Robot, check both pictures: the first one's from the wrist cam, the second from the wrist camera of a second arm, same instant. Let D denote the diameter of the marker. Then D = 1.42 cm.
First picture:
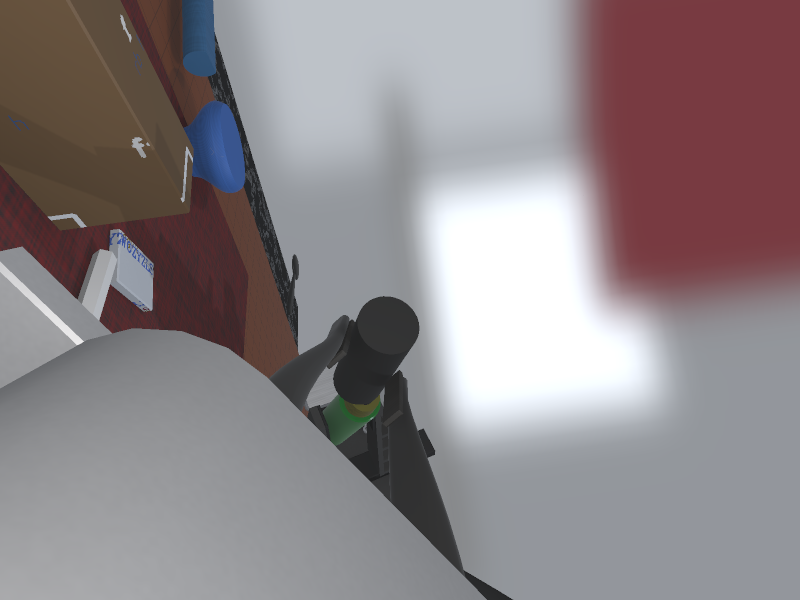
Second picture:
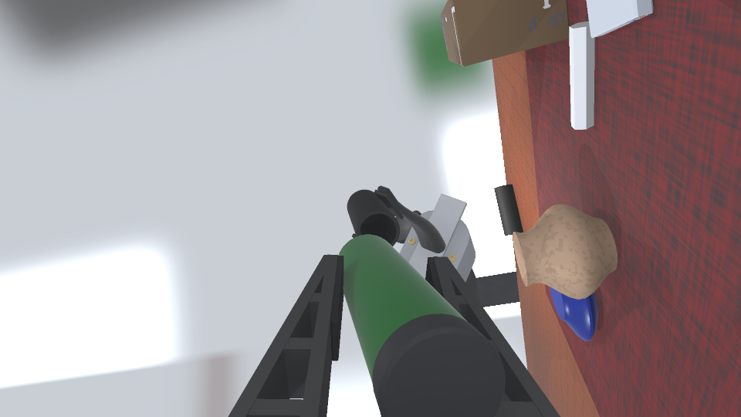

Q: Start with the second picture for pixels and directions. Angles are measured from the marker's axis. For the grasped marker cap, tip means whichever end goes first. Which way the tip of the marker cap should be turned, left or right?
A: It should be turned to the right.
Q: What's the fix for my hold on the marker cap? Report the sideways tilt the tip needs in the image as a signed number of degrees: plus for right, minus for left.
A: 2°
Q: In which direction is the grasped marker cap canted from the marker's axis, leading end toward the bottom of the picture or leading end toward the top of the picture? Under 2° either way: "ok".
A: Down
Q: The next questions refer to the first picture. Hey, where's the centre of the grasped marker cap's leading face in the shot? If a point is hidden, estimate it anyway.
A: (358, 380)
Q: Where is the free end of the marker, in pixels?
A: (368, 393)
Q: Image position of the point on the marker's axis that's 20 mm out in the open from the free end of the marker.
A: (382, 380)
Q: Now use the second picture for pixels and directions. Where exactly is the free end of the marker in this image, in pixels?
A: (360, 253)
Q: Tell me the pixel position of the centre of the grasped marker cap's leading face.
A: (378, 231)
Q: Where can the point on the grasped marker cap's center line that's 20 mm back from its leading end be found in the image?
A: (371, 219)
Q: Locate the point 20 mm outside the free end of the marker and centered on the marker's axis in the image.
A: (352, 240)
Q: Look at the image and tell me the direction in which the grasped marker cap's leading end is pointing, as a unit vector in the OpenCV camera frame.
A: [0.14, 0.22, -0.97]
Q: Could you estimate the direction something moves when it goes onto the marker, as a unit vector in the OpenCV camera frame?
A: [0.18, 0.14, -0.97]
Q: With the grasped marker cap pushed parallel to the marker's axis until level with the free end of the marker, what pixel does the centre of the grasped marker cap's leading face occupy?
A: (394, 248)
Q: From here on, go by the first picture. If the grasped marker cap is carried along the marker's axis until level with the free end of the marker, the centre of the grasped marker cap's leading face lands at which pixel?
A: (340, 399)
